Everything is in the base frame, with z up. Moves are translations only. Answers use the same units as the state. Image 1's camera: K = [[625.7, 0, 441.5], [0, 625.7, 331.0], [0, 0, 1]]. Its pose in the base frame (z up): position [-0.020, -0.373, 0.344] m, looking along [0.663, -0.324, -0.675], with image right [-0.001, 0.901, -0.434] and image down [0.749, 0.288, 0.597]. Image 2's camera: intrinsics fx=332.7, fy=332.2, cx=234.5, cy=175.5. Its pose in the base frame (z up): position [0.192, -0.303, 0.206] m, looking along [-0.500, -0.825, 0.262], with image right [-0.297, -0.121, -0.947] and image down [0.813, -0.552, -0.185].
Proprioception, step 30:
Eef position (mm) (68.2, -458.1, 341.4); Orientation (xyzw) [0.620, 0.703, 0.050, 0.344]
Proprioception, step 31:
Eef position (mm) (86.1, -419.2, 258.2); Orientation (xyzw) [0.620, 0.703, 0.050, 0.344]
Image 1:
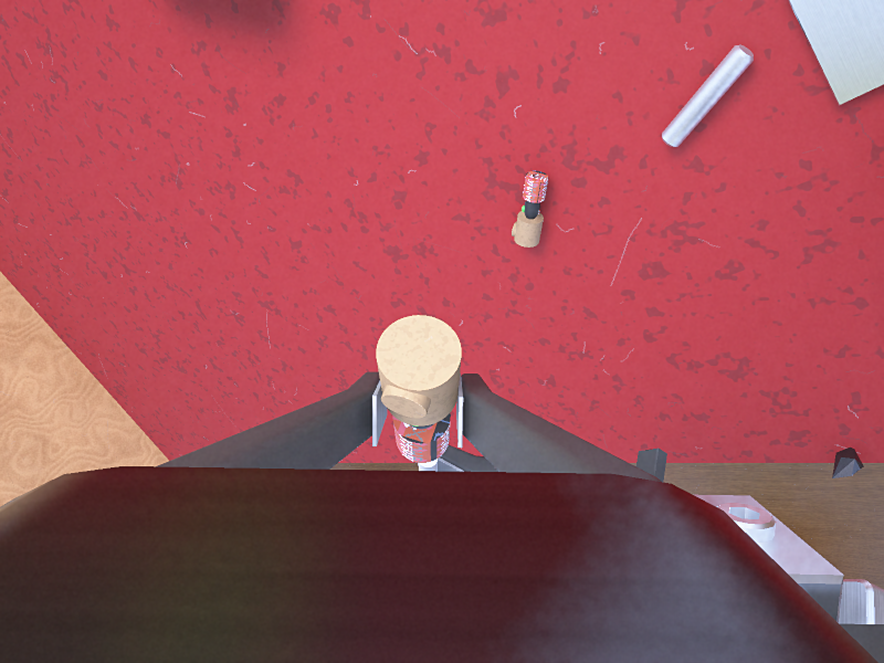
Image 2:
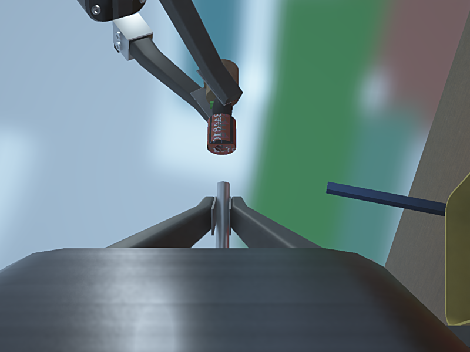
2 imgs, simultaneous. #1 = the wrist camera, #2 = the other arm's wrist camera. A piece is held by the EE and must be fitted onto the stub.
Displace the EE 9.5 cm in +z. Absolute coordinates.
(86.1, -419.2, 353.2)

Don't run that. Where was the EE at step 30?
(68.2, -458.1, 341.4)

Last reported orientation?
[0.620, 0.703, 0.050, 0.344]
